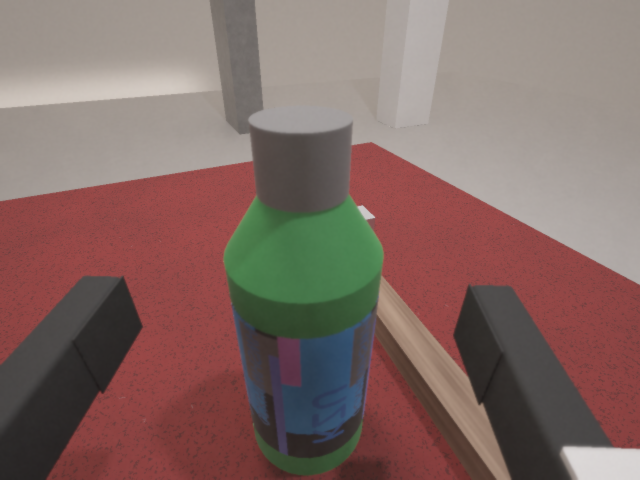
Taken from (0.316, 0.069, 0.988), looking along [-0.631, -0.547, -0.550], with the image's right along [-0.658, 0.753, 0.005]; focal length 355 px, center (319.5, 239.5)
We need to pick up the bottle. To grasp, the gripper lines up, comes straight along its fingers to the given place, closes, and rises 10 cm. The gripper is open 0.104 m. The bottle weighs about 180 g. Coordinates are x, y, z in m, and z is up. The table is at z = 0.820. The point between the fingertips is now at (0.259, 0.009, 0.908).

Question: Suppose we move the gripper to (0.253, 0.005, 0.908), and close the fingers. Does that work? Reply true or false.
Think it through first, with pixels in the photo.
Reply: Open fingertips: (146, 287) and (455, 294)
Their height above the table: 0.088 m
Way in: clear.
The fingers overlap it by 0.018 m from their tips.
Width at the pads: 0.049 m
Once gripped, the pads press on it about 20° from head-on.
Weight: about 180 g
Center of mass: (306, 330)
The pads can hold that.
Answer: true

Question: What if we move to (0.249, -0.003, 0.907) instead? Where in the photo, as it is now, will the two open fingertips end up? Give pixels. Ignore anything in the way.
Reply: (149, 276) and (439, 283)

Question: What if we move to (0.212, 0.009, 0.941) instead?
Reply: (239, 165) and (536, 170)

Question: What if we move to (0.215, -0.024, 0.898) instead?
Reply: (199, 236) and (423, 241)

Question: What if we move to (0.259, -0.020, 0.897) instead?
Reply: (107, 289) and (379, 296)

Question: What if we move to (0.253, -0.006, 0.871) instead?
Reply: (156, 344) and (410, 351)

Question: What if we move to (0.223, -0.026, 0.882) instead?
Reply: (189, 270) and (407, 275)

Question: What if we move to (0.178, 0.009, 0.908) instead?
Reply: (306, 211) and (532, 215)
